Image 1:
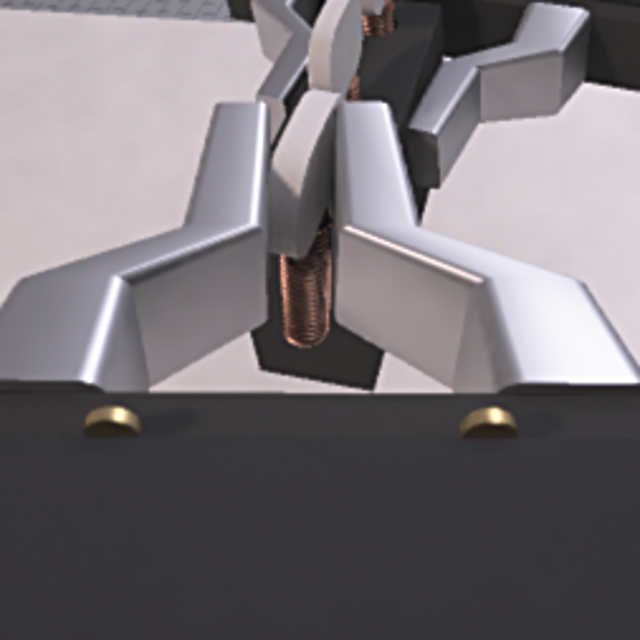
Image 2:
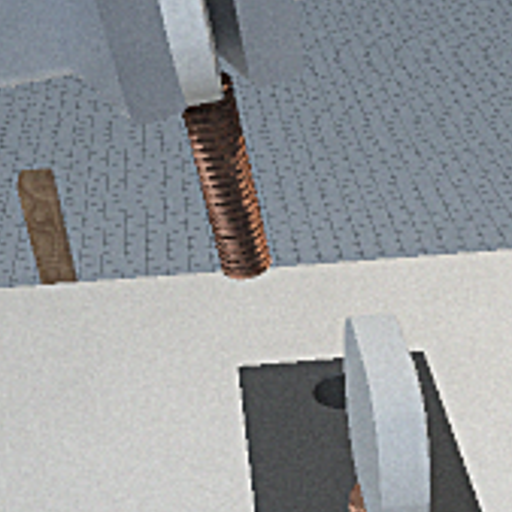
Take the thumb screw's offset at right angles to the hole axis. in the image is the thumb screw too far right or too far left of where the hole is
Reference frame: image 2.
too far left

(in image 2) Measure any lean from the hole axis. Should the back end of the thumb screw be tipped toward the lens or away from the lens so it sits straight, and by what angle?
Away from the lens, 3°

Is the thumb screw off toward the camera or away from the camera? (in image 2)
away from the camera

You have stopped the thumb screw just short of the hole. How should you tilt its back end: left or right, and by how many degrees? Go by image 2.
Right, 7°

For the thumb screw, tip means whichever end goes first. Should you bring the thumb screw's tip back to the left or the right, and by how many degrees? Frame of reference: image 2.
The left, 7°

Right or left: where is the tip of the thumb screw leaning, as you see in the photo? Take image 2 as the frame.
right
